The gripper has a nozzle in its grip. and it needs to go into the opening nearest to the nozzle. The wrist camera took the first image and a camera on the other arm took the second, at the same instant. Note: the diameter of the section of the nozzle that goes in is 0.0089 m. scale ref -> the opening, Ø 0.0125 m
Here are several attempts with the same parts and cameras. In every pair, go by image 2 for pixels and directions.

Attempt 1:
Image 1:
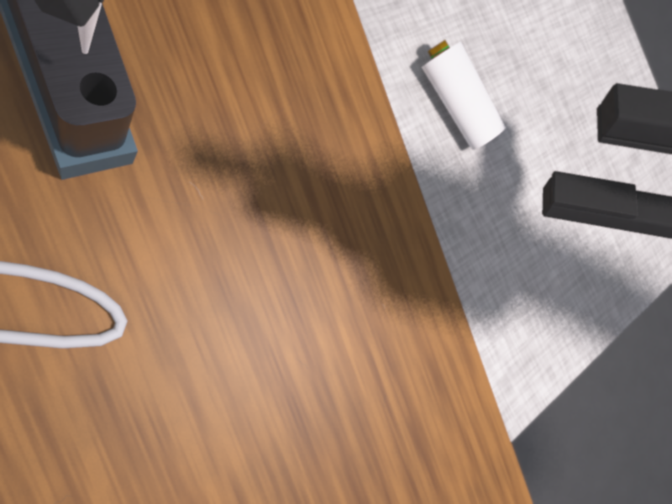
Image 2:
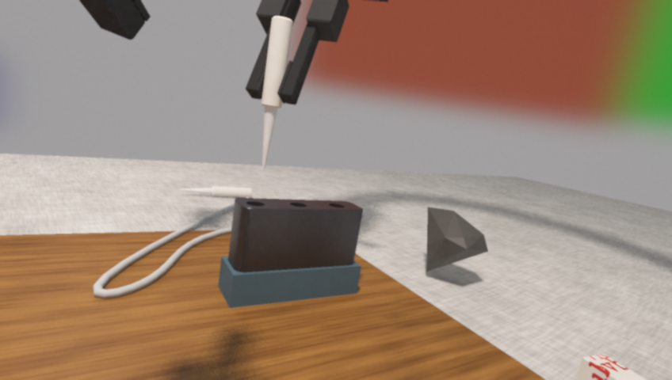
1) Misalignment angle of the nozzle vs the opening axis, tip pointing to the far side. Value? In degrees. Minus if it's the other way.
0
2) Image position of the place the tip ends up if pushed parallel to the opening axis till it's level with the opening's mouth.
(259, 202)

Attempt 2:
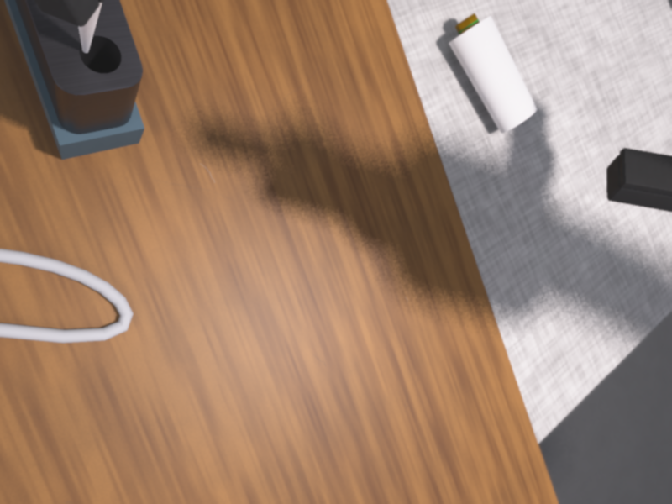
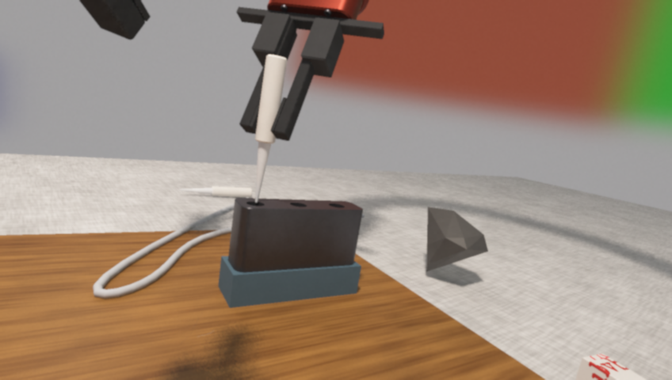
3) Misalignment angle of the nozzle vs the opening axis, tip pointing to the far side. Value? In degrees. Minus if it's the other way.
+1
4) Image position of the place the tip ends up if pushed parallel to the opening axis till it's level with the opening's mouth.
(256, 202)

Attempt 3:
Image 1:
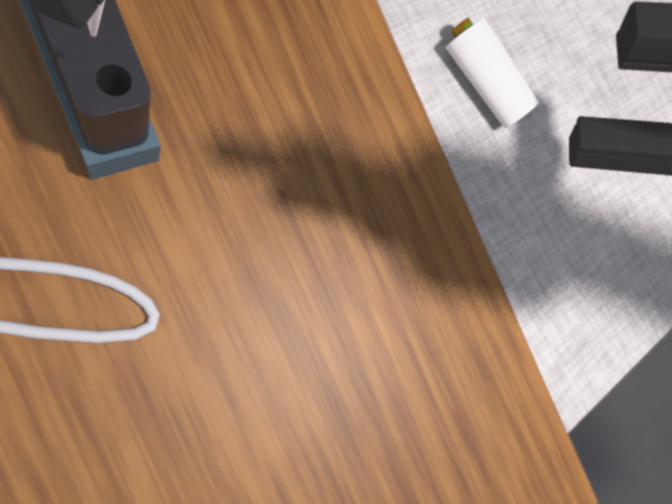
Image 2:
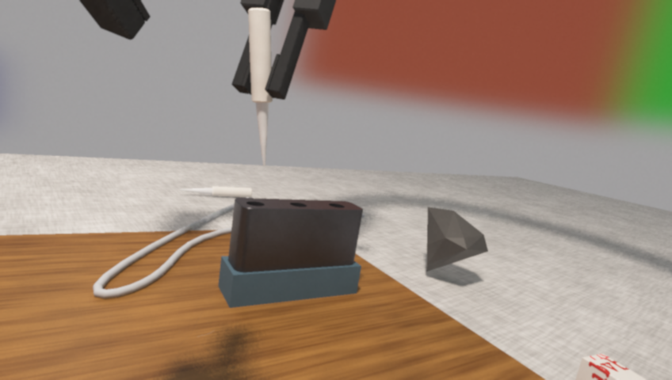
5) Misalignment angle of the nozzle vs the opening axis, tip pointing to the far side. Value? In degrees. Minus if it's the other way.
+4
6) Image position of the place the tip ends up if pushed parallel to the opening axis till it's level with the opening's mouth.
(259, 202)
